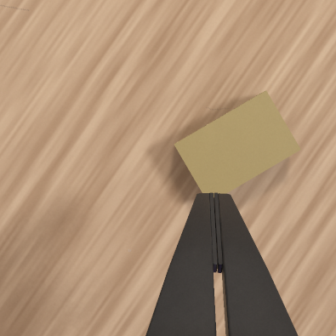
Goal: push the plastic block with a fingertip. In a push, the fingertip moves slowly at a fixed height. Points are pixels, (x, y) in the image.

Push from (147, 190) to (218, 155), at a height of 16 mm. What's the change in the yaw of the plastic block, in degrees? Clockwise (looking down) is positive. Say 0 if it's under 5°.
0
